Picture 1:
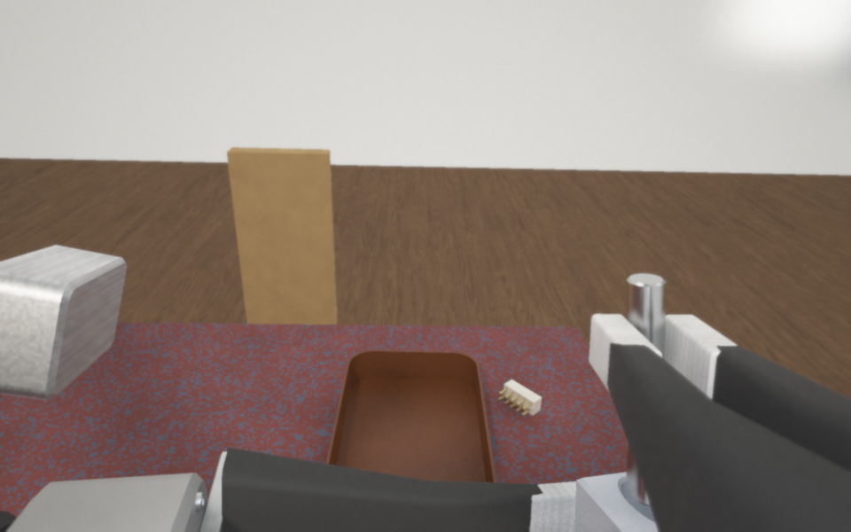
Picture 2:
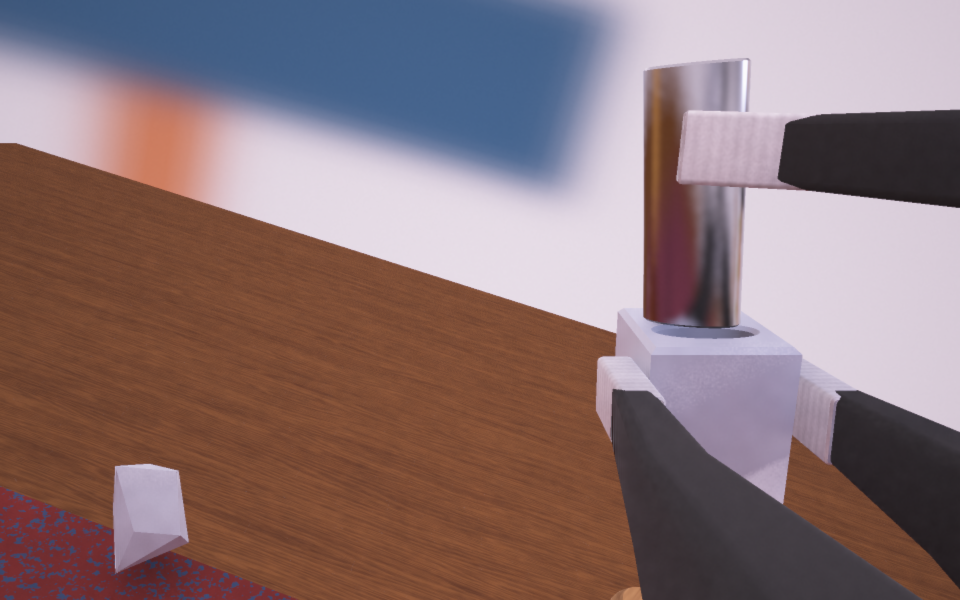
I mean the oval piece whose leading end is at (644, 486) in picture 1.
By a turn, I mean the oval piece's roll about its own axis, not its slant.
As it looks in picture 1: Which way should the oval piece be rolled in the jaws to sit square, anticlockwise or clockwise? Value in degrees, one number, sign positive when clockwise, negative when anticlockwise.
-14
